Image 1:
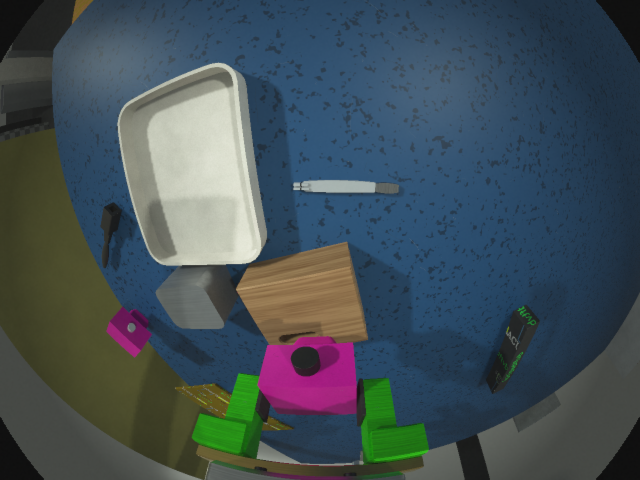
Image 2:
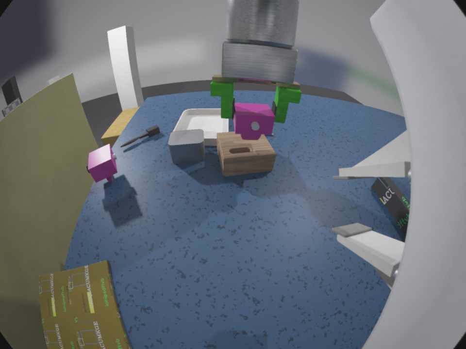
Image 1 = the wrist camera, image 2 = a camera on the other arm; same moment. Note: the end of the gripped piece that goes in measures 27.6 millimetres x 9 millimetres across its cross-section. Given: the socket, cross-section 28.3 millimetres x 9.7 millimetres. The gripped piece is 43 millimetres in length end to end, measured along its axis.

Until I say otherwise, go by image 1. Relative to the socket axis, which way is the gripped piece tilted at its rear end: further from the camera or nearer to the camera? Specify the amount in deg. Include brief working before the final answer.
If it were straight, the gripped piece would be seen about 51° from end-on
It's seen about 51° from end-on
Its rear end leans 51 - 51 = 0°
So: 0°
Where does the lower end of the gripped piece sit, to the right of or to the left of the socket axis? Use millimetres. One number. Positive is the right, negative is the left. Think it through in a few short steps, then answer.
Tip at (315, 340), socket at (298, 338)
Gap along the axis ≈ 11.4 mm
Pushed straight in, it lands at (316, 327)
Its miss has a component of 16.2 px to the right
Scale that way ≈ 1.49 px/mm
Offset = 16.2 / 1.49 = 10.9 mm
So: 10.9
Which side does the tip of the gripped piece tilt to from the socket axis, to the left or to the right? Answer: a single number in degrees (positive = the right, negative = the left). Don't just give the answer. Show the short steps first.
Tip at (315, 340)
30 mm back along its center line: (312, 382)
If it were straight, that would be at (312, 382)
The difference has a component of 0.0 px to the left
At about 1.89 px/mm, that's 0.0 / 1.89 = 0.0 mm
Its rear end leans asin(0.0 / 30) = 0° that way
So: 0
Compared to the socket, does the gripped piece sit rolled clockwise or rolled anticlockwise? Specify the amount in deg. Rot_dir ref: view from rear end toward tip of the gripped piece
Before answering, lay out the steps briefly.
Across its tip, its midline runs from (297, 341) to (333, 339)
Matched to the socket, that would run from (298, 342) to (333, 337)
So it's rolled about 9° clockwise
So: Clockwise, 9°
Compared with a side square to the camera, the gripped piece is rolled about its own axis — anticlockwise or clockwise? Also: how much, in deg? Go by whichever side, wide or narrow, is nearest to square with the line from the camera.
Anticlockwise, 10°
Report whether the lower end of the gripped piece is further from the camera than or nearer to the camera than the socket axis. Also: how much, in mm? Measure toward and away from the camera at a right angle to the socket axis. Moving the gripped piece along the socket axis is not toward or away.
Nearer, 14.0 mm
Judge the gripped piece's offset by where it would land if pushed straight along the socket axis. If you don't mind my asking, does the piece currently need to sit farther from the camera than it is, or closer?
farther
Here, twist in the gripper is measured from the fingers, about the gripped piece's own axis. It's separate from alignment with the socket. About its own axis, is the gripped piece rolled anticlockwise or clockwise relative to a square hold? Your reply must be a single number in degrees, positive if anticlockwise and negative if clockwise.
6
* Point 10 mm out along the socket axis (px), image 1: (297, 349)
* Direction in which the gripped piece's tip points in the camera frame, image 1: [0.04, -0.43, 0.90]
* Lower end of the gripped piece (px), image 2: (250, 138)
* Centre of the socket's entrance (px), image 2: (240, 150)
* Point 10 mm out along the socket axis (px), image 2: (240, 144)
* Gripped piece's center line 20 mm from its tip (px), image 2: (251, 125)
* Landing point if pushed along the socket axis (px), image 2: (249, 145)
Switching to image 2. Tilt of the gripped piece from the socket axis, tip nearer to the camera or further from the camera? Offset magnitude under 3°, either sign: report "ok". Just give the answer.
ok
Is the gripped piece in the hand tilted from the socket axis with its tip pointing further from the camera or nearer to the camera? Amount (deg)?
0°
